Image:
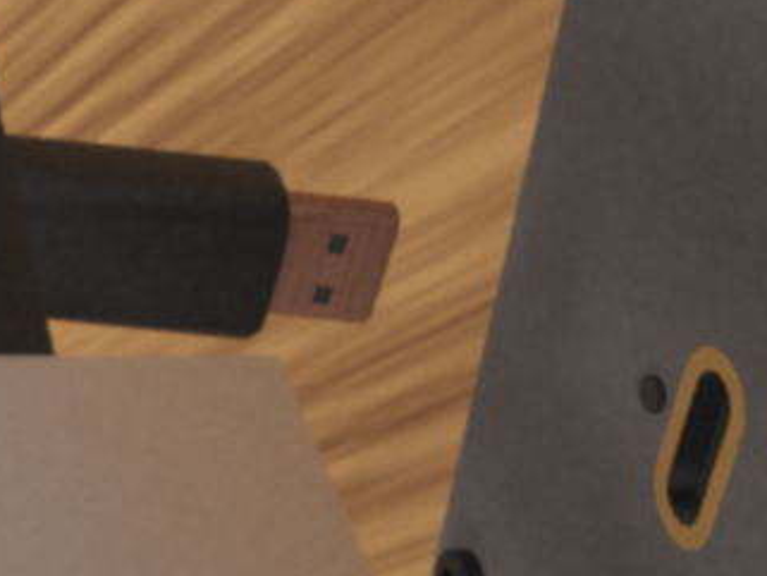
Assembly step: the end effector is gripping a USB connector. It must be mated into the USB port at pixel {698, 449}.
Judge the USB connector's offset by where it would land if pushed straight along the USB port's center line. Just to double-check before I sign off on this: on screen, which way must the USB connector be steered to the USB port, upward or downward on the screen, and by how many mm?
Downward, 10.0 mm
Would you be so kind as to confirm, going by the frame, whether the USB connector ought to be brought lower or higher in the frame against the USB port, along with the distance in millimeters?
Lower, 10.0 mm
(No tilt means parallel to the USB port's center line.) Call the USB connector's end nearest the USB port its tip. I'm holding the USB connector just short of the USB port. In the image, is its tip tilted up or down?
Down
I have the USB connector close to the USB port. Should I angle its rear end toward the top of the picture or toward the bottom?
Bottom
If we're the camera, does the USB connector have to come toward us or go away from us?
toward us
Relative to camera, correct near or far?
Near
